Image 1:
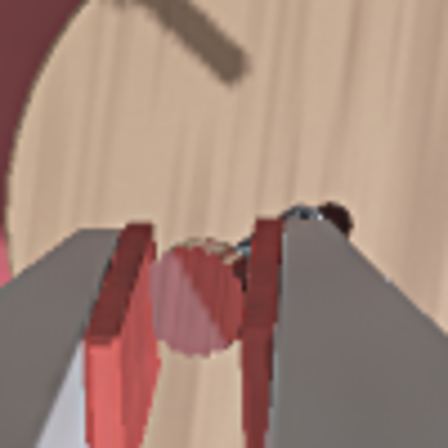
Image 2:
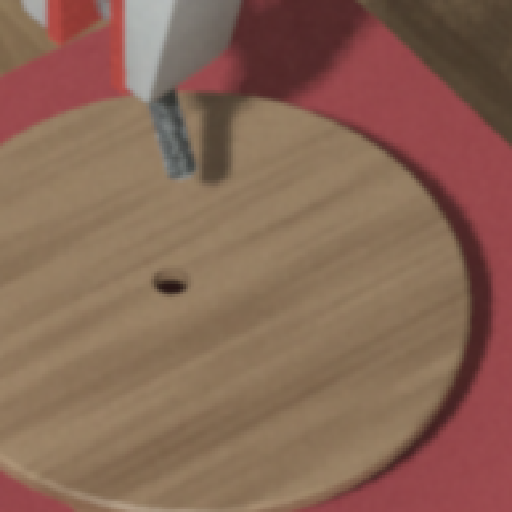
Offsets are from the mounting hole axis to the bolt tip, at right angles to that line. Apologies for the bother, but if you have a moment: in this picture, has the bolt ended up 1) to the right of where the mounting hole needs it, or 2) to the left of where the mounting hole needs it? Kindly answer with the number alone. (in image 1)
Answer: 2
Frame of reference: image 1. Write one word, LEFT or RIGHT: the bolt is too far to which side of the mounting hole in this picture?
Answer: LEFT
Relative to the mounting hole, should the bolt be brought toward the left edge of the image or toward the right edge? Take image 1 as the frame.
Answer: It should be brought toward the right edge.
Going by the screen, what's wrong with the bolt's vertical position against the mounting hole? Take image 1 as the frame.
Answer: It's high
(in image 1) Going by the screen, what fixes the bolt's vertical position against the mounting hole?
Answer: Bring it lower
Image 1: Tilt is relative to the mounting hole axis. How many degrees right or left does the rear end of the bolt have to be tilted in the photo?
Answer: 19° right.
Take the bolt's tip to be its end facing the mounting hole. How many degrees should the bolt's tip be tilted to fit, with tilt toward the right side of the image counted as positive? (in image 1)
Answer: -19°
